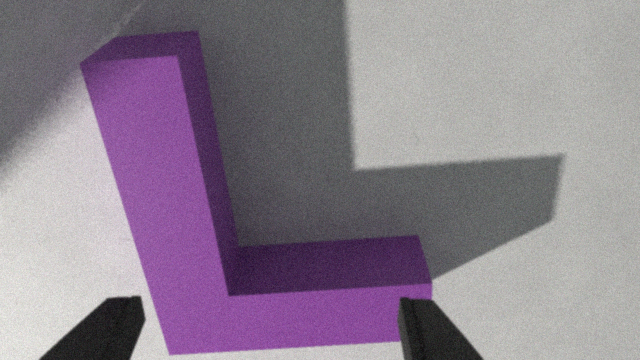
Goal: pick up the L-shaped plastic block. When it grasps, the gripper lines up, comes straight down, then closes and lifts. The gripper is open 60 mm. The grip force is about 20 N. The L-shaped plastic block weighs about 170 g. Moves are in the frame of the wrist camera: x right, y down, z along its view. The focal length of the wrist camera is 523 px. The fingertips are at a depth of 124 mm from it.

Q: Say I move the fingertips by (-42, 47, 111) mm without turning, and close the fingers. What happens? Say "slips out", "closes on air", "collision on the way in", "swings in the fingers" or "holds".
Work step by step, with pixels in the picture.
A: Open fingertips: (132, 350) and (266, 351)
Their height above the table: 19 mm
Way in: clear.
Between the pads: nothing. They close 8 mm to the side of it.
Answer: closes on air
